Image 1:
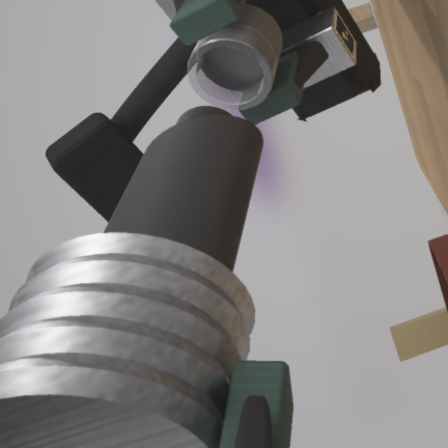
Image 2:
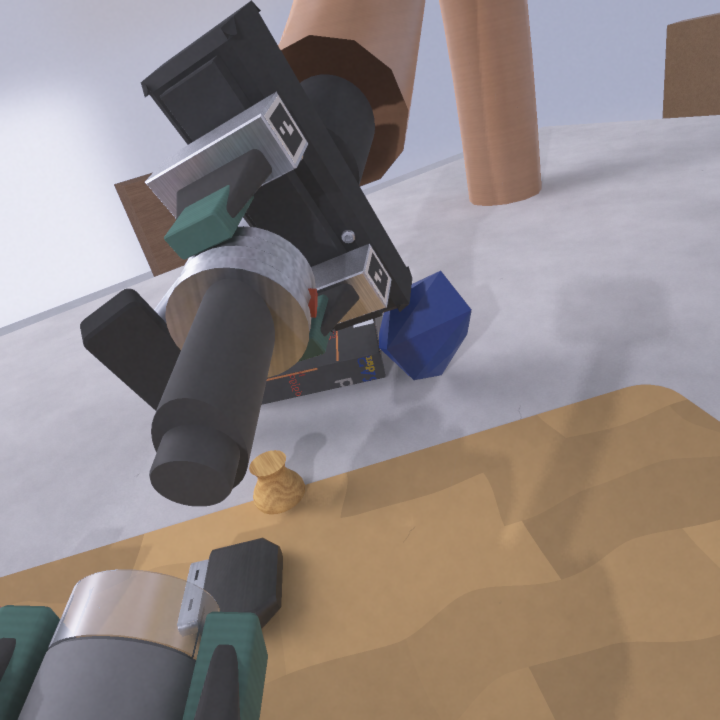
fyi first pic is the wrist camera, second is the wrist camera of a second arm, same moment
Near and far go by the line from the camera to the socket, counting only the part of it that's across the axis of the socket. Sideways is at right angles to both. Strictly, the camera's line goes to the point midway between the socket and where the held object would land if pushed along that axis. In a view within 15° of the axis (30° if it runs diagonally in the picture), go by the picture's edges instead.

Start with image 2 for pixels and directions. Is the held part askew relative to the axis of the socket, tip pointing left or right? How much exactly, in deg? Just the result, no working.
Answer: 0°

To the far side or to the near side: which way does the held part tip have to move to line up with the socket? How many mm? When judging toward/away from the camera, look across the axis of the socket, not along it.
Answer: far side, 1.7 mm

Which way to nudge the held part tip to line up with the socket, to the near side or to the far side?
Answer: far side

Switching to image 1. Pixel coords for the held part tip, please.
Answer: (210, 131)

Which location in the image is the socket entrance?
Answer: (230, 76)

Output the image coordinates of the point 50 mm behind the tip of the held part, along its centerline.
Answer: (146, 303)

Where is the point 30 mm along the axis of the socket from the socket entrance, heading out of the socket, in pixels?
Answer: (205, 142)

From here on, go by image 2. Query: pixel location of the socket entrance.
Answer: (148, 601)

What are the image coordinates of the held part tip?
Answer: (190, 484)

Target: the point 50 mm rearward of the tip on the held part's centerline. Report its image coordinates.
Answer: (237, 331)

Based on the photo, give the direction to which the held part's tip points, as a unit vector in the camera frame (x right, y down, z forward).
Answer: [-0.02, 0.67, -0.74]

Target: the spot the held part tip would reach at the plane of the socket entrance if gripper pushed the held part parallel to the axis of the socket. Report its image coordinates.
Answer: (155, 598)

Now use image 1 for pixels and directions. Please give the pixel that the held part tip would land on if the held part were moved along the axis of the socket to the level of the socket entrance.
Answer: (229, 82)

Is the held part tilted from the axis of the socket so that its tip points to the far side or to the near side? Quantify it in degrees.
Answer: 0°
